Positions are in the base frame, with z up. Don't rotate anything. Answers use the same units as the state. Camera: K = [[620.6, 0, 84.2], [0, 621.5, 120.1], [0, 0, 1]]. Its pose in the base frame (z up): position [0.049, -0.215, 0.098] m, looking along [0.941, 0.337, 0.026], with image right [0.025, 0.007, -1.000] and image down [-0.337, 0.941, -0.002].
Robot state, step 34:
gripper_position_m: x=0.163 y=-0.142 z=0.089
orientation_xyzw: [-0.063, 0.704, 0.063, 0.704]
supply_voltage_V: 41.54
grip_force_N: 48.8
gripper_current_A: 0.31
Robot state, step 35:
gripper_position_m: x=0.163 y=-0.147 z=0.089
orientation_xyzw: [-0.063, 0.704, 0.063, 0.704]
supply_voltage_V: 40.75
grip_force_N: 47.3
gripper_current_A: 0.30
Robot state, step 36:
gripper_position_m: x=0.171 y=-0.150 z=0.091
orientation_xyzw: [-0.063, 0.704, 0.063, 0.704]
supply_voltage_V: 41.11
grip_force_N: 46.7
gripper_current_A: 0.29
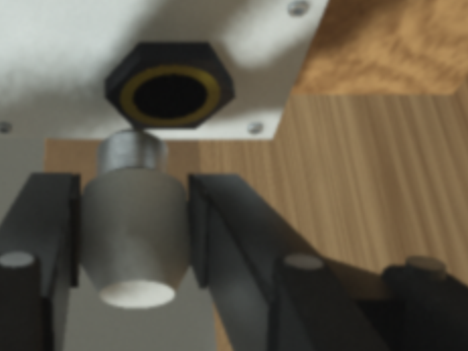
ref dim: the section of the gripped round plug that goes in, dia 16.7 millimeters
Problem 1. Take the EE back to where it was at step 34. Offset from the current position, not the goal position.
x=-0.008 y=0.008 z=-0.002
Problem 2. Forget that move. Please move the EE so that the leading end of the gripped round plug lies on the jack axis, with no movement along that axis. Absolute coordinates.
x=0.165 y=-0.159 z=0.083
